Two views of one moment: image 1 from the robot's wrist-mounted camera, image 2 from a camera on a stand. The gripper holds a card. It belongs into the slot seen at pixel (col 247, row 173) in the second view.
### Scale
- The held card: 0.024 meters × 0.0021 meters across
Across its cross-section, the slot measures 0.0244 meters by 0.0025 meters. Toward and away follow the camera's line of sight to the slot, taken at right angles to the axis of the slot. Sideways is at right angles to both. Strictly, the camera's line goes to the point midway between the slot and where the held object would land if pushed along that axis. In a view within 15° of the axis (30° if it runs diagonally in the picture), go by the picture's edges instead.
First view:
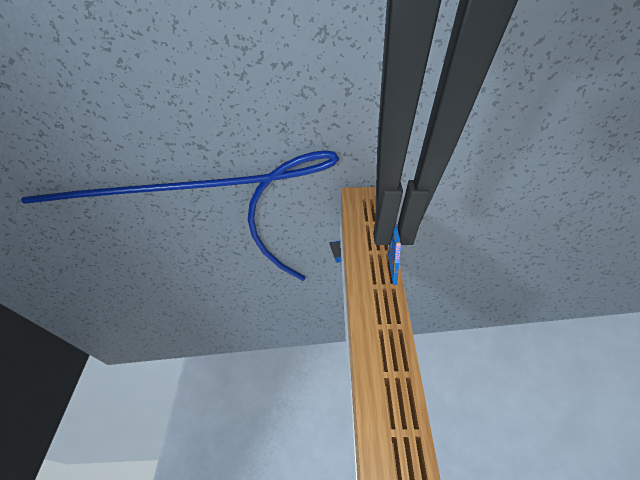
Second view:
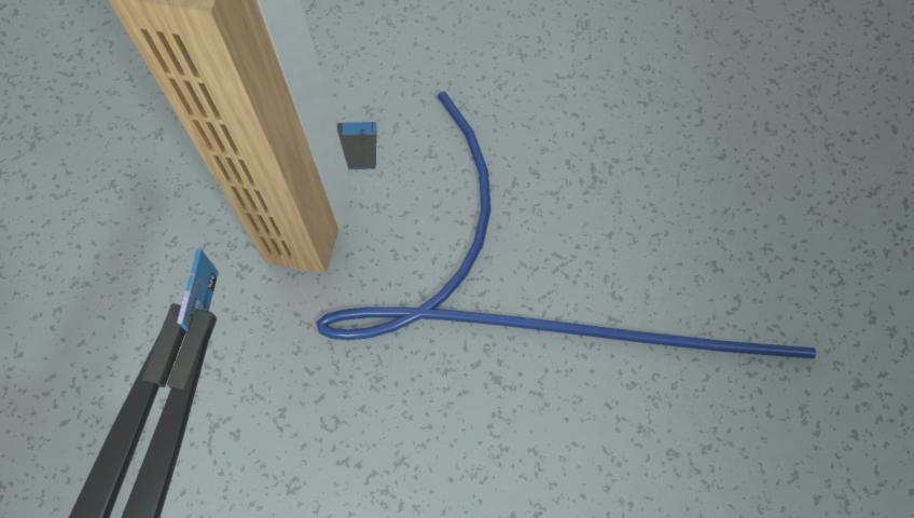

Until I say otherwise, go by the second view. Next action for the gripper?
Swing the card's tail end 4 deg to the left, pivoting on its leading end. Move the card 3.8 mm to the right. Then push it straight in.
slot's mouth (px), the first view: [377, 305]
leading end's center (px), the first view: [391, 265]
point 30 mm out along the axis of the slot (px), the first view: [382, 277]
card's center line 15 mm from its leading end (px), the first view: [392, 247]
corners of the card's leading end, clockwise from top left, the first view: [386, 247], [390, 247], [397, 285], [393, 285]
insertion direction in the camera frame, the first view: [0.04, 0.67, 0.74]
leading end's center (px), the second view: [208, 260]
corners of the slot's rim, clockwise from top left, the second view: [237, 159], [242, 160], [256, 187], [251, 186]
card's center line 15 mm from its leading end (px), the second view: [199, 293]
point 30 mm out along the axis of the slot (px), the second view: [226, 234]
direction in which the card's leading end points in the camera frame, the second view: [0.11, -0.91, 0.39]
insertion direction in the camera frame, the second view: [0.19, -0.90, 0.39]
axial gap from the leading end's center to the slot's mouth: 43.8 mm
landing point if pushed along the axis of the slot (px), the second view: [239, 170]
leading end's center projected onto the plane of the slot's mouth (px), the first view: [383, 308]

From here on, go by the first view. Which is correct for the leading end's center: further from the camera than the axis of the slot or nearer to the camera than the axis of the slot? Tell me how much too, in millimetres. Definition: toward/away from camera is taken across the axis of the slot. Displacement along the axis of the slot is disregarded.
1.0 mm nearer

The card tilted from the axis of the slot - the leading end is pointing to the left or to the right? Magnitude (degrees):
5 deg right
